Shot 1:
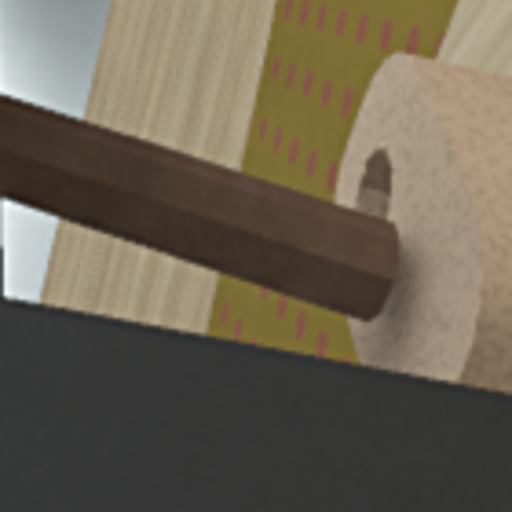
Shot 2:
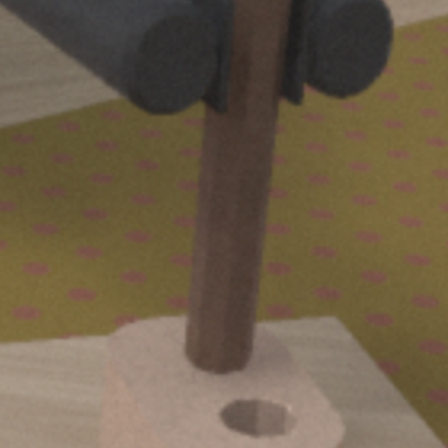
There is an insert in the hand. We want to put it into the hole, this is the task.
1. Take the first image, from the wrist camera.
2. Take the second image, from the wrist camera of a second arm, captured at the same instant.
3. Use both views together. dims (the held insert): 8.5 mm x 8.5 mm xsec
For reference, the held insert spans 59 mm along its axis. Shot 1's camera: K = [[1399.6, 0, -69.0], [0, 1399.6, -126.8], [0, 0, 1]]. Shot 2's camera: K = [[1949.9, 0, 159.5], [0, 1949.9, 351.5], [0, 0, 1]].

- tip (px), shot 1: [381, 272]
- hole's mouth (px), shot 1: [371, 198]
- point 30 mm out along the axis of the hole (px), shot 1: [75, 133]
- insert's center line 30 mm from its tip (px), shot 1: [61, 165]
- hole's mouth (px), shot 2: [258, 416]
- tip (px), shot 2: [217, 355]
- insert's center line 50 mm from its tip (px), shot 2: [250, 17]
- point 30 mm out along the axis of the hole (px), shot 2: [281, 205]
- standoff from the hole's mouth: 2.1 mm
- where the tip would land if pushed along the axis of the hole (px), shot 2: [216, 368]
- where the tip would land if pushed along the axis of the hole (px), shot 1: [404, 277]

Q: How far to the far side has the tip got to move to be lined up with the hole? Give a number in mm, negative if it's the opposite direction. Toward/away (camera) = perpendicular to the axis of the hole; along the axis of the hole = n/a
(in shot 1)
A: 11.8

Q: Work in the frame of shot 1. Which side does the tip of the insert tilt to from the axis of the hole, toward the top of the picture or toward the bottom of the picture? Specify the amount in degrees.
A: down, 6 deg
